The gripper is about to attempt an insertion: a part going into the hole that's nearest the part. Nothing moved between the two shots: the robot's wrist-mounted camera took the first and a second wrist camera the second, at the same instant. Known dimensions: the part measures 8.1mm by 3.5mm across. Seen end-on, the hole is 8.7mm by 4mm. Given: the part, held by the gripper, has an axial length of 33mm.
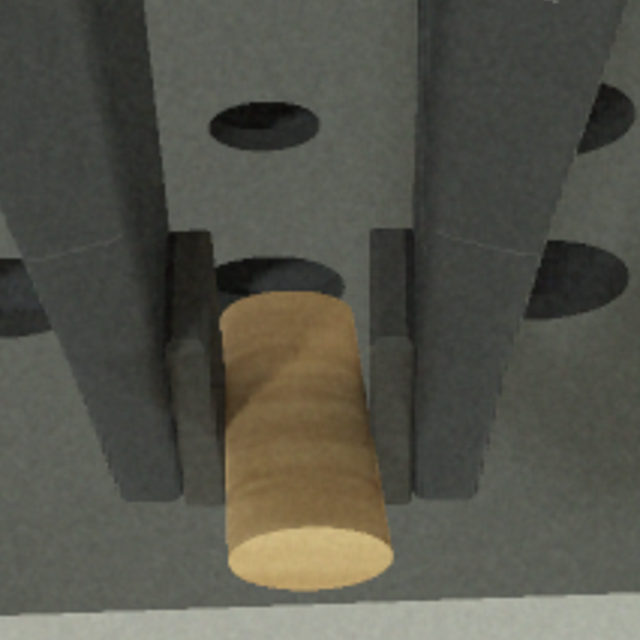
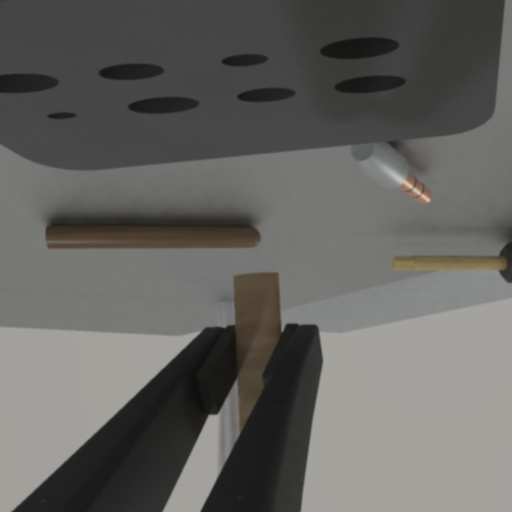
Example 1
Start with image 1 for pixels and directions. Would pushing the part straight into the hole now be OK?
Yes. It's lined up and straight, so push it straight in.
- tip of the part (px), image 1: (287, 316)
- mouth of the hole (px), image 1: (264, 126)
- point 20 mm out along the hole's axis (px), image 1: (273, 210)
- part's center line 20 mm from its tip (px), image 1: (300, 452)
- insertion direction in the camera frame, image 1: [-0.03, -0.40, 0.92]
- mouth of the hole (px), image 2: (244, 60)
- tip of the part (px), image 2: (256, 275)
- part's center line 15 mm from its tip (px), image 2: (259, 359)
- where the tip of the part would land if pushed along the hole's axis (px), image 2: (245, 60)
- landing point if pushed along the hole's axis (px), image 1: (265, 125)
